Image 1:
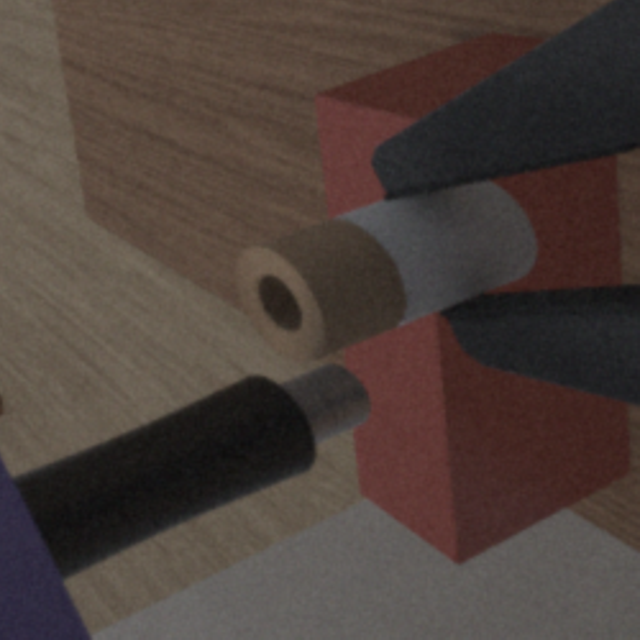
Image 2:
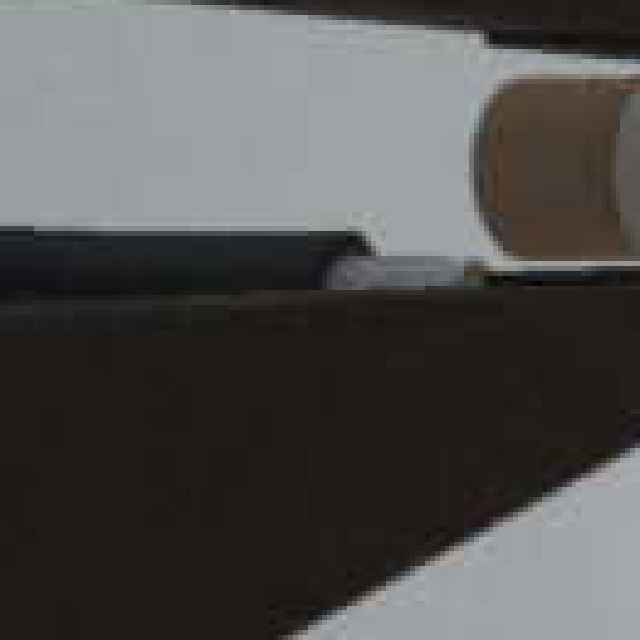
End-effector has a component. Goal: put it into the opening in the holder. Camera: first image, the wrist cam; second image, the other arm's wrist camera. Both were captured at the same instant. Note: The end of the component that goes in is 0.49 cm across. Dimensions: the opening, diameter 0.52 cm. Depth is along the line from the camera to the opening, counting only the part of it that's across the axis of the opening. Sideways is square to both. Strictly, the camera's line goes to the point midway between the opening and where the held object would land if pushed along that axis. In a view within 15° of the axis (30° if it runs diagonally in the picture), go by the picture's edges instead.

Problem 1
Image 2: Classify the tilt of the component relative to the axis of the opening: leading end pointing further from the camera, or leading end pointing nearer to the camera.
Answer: further
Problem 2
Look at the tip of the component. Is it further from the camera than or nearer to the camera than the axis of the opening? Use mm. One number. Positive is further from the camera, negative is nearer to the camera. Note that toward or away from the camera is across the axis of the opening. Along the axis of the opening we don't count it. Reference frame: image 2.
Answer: -4.1
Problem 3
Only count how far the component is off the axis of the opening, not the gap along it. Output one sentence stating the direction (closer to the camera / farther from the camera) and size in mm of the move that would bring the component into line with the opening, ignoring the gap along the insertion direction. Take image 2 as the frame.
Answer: Move it 4.1 mm farther from the camera.
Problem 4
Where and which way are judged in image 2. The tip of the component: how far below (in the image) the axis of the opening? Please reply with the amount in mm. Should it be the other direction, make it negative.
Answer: 7.5
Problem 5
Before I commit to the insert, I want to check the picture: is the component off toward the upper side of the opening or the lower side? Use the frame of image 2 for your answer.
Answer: It's off toward the lower side in the picture.
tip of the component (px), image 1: (344, 392)
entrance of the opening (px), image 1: (277, 304)
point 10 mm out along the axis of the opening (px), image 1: (183, 339)
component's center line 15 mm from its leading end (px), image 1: (204, 454)
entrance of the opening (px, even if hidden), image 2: (527, 169)
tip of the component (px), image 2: (475, 302)
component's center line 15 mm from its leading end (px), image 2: (231, 294)
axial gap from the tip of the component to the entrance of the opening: 0.4 mm
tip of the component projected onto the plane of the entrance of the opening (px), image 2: (481, 302)
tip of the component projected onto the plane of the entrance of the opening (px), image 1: (348, 391)
